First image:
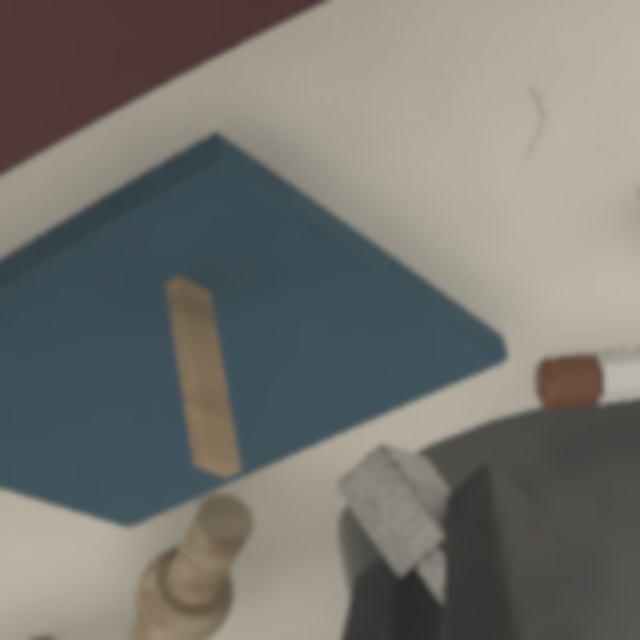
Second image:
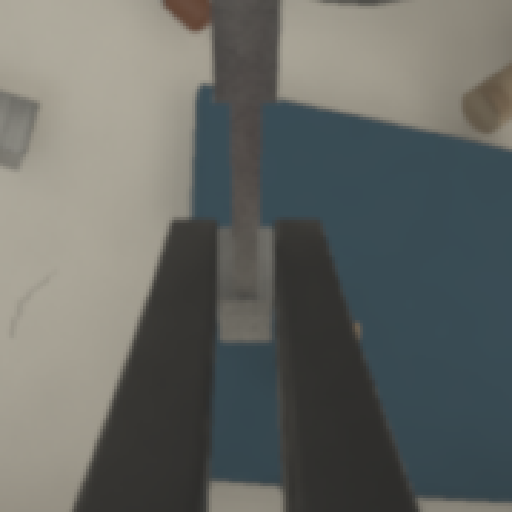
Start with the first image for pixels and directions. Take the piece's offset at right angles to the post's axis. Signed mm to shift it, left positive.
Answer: 16.5 mm

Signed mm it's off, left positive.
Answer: -16.5 mm

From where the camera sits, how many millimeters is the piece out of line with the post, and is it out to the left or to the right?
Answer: 16.5 mm, to the right

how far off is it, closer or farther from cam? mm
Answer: closer, 9.4 mm

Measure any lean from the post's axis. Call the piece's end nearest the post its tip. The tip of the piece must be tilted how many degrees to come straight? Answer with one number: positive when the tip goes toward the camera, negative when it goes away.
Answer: +4°

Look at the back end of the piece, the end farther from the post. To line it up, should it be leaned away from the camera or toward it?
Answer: Away

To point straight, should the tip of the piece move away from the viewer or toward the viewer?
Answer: toward

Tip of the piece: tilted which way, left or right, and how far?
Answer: 21° to the left
